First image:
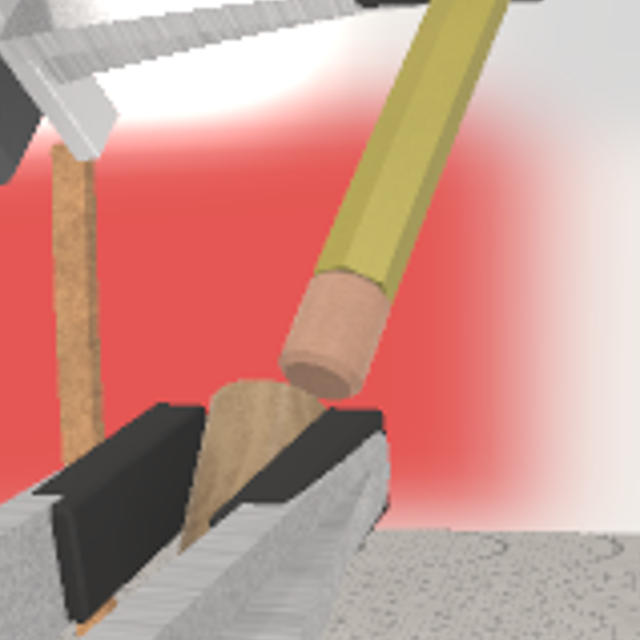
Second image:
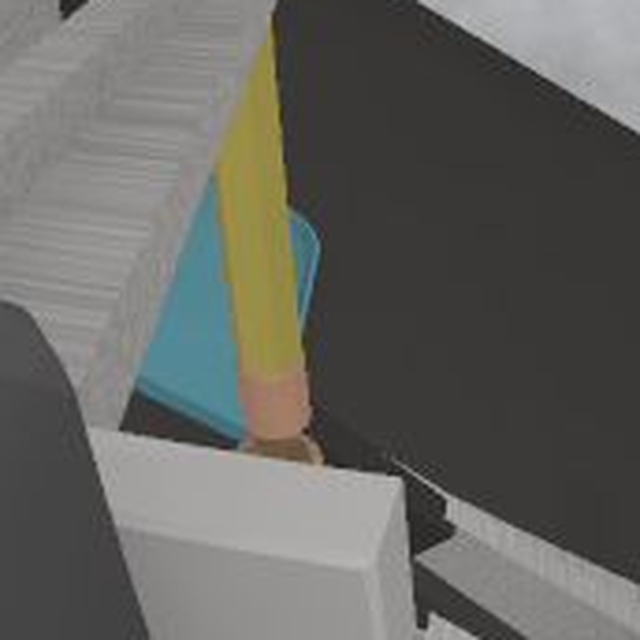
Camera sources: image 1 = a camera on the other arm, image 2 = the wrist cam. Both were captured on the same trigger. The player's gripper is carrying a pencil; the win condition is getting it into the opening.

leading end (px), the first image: [317, 381]
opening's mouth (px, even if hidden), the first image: [271, 409]
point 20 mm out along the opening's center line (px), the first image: [302, 266]
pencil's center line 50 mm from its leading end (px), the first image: [444, 62]
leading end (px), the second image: [277, 422]
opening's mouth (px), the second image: [275, 462]
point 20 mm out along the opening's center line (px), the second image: [253, 371]
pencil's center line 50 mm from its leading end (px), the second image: [241, 120]
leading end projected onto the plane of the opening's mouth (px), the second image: [281, 438]
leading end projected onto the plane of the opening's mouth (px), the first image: [311, 410]

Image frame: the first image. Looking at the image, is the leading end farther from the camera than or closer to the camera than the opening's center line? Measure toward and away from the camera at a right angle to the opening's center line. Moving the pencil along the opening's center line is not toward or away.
closer

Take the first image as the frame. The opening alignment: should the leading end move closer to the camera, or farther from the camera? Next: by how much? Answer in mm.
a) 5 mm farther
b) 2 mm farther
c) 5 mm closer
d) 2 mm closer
b

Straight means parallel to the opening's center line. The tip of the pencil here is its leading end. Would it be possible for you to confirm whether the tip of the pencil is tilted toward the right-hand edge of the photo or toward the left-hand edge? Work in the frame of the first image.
It is tilted toward the left-hand edge.

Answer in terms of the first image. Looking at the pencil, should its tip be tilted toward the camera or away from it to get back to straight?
toward

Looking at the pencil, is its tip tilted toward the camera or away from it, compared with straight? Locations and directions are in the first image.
away
